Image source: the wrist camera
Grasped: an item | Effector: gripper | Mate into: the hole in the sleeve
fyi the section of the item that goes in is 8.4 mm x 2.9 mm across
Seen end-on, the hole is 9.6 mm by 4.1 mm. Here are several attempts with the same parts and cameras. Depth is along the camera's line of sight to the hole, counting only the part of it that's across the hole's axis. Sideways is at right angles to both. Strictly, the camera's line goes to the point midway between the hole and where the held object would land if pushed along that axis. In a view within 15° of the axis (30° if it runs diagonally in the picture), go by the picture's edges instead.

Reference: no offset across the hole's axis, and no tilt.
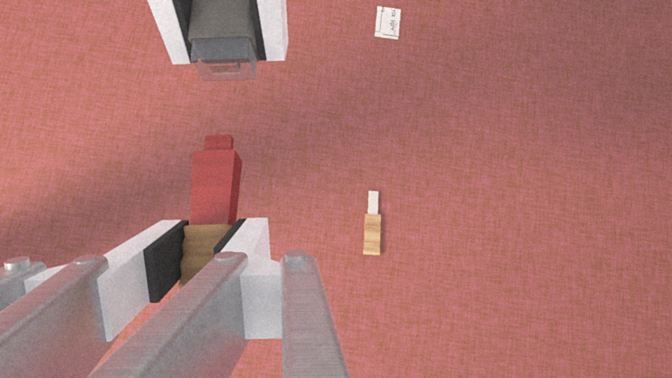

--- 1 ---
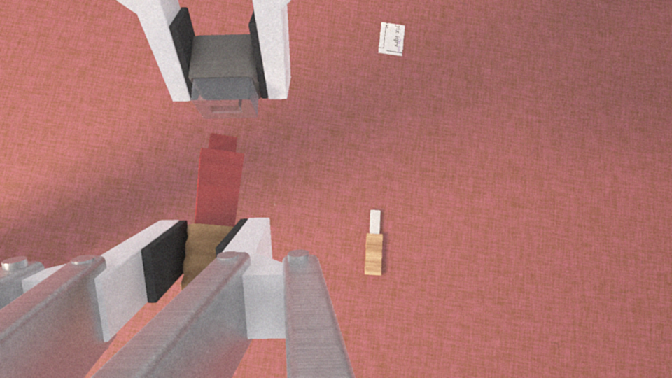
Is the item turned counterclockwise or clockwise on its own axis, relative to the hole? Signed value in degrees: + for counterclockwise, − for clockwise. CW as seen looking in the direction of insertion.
-22
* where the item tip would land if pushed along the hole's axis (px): (226, 107)

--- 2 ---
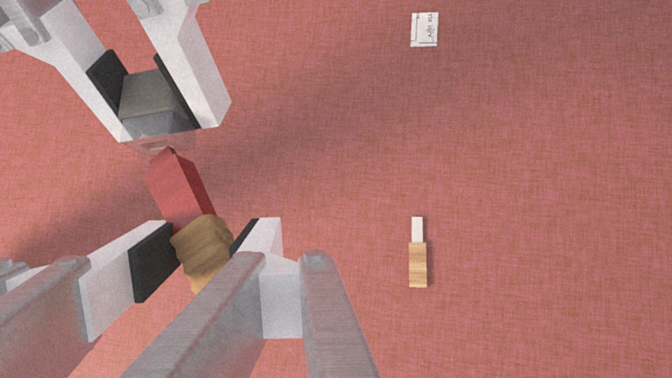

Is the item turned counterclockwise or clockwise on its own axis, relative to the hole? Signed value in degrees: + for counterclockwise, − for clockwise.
2
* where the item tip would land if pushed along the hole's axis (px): (161, 147)

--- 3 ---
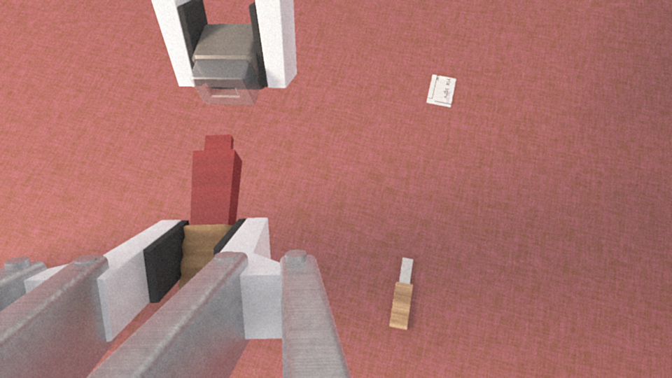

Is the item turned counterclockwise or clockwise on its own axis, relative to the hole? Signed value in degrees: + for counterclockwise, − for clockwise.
-7
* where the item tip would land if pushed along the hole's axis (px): (232, 97)
